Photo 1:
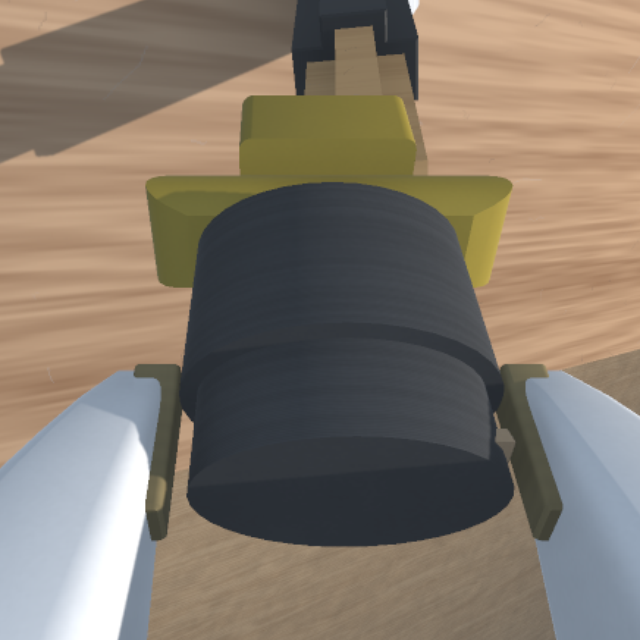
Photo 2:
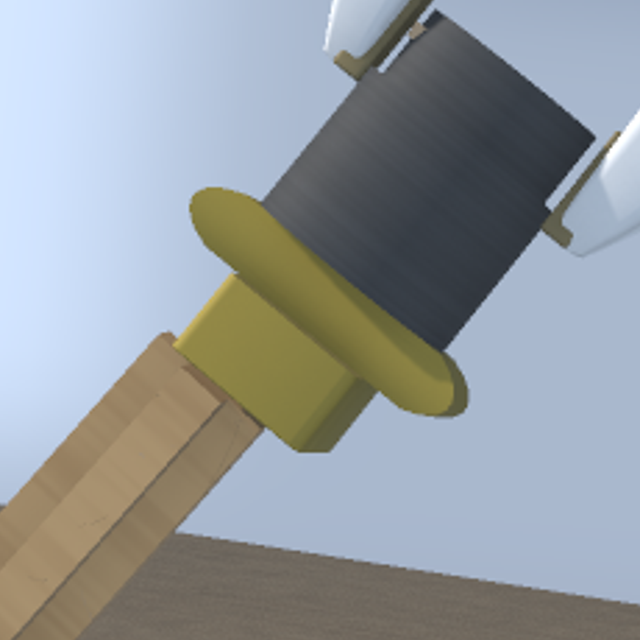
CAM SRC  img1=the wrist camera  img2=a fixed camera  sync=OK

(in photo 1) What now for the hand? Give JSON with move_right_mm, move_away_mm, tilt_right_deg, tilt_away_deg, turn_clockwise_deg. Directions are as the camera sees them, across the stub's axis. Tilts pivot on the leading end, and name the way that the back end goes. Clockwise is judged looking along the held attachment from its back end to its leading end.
{"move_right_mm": 8.2, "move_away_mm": 6.2, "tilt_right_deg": -3, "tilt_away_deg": -3, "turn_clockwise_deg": -7}

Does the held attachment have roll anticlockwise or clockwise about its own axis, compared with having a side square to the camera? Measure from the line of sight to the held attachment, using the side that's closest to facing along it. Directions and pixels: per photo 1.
clockwise

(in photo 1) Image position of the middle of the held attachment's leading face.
[320, 166]

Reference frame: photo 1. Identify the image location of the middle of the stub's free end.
[363, 186]

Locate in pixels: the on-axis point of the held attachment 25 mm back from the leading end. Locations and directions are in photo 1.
[327, 245]

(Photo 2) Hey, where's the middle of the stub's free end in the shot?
[214, 379]

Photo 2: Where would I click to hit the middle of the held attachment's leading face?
[252, 401]

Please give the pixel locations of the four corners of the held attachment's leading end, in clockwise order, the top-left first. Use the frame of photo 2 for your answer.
[169, 345], [211, 353], [330, 454], [296, 453]

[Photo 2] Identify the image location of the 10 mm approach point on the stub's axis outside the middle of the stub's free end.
[252, 336]

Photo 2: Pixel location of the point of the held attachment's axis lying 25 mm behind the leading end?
[343, 287]

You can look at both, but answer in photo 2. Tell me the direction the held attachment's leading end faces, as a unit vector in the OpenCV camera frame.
[-0.62, 0.77, -0.11]

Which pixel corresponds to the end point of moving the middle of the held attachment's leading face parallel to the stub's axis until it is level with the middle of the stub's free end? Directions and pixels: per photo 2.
[241, 413]

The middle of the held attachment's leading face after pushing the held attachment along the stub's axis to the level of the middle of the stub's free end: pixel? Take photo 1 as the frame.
[320, 159]
